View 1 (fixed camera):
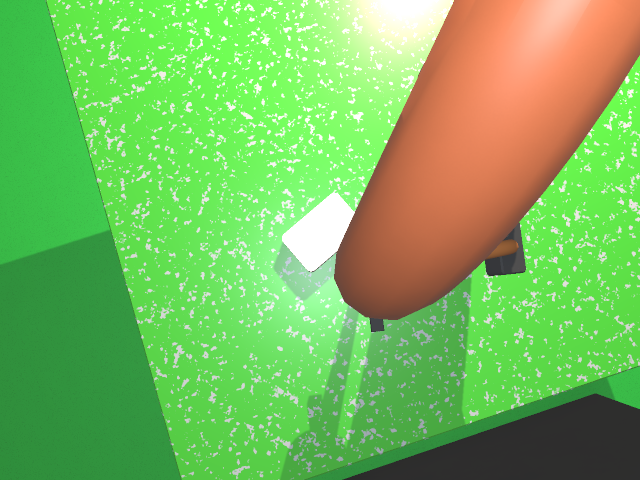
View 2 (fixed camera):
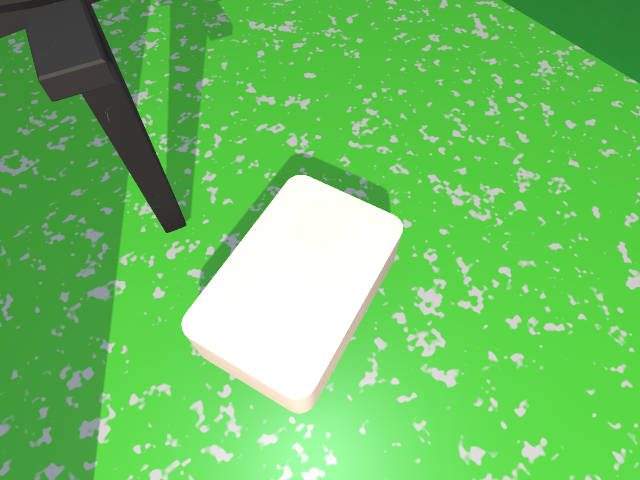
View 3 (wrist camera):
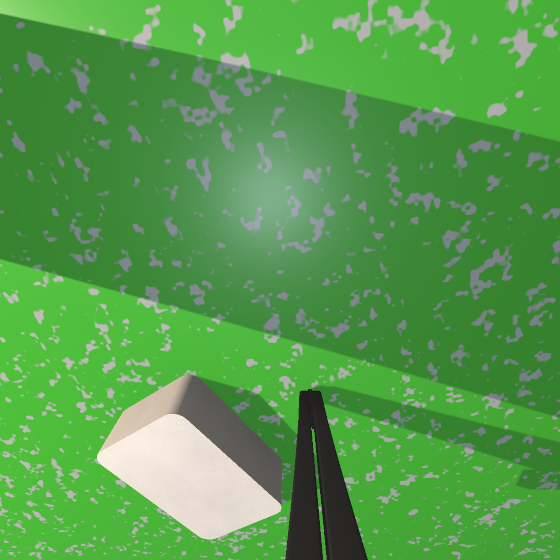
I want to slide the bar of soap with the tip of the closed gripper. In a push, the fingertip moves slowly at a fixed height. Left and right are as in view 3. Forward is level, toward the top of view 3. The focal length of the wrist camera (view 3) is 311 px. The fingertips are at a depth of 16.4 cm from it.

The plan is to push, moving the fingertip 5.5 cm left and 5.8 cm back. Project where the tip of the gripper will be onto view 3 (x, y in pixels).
(215, 467)

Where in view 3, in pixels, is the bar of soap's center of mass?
(199, 461)

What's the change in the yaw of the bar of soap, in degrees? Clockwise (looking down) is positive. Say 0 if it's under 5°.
37

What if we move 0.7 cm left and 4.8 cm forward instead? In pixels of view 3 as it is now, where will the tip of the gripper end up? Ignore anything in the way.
(298, 317)
